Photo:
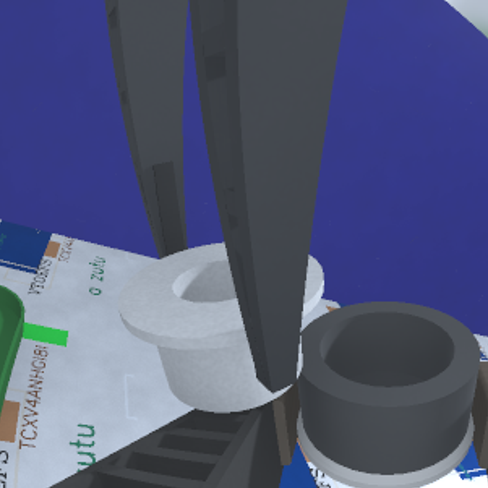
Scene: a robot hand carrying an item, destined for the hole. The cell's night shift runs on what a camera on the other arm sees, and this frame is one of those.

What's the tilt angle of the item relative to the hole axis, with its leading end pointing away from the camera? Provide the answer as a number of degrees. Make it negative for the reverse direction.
1.4
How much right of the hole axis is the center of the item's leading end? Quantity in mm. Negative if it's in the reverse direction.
-31.5
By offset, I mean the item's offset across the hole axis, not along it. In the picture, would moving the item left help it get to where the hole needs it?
No
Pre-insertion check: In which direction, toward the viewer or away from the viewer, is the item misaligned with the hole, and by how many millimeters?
Toward the viewer, 3.5 mm
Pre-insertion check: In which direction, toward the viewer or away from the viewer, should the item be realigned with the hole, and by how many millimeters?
Away from the viewer, 3.5 mm
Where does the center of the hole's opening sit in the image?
(387, 344)
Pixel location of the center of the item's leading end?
(233, 364)
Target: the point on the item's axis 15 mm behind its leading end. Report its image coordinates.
(221, 297)
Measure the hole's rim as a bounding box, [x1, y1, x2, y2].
[319, 312, 454, 386]
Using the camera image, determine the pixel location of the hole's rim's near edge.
(402, 386)
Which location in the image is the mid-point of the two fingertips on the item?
(217, 326)
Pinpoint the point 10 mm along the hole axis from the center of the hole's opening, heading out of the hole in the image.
(388, 302)
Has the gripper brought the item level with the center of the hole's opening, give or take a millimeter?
yes
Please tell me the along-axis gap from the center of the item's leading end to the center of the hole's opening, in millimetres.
0.5 mm
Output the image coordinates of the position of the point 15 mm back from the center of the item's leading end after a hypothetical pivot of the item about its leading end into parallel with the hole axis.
(221, 296)
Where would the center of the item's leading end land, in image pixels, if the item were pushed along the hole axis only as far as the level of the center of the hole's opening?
(234, 366)
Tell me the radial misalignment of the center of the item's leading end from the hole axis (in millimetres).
31.7 mm
